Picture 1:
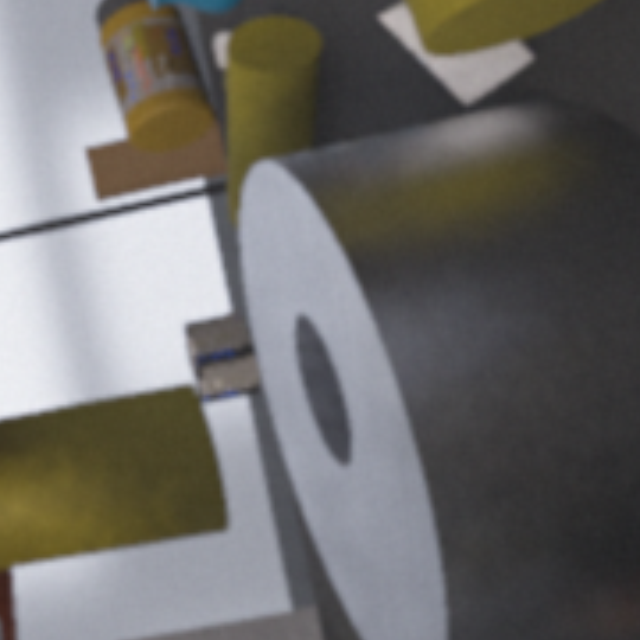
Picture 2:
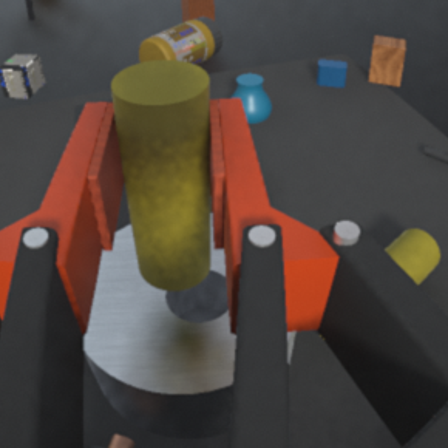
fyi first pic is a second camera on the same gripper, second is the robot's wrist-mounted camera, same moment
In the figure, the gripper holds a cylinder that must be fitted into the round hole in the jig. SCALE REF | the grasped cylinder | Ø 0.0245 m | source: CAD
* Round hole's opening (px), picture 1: (321, 389)
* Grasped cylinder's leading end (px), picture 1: (207, 454)
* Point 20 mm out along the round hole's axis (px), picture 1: (199, 413)
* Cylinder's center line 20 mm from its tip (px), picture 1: (89, 475)
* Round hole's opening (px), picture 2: (199, 294)
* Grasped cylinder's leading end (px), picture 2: (174, 262)
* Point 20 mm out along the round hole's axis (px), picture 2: (196, 259)
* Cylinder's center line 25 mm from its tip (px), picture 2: (169, 208)
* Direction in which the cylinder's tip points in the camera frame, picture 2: [0.02, 0.84, 0.54]
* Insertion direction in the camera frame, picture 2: [0.05, 0.85, 0.53]
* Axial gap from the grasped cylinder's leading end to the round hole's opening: 20 mm
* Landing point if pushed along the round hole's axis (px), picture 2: (179, 298)
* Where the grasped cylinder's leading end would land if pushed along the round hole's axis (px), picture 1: (328, 431)
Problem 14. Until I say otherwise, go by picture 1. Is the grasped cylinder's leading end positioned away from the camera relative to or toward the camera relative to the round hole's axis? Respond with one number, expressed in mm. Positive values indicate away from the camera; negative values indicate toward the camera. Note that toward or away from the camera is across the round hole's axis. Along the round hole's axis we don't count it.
3
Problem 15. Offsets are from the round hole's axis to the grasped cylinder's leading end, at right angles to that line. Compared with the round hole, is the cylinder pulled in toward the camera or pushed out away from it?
Pushed out
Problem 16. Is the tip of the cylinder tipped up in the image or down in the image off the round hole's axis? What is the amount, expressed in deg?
Down, 1.0°
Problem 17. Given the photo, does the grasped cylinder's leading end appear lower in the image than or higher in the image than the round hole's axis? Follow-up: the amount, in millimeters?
Lower, 7 mm
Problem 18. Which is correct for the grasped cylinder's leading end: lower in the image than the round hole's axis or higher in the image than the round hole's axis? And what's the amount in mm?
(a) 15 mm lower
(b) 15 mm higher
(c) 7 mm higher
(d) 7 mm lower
d
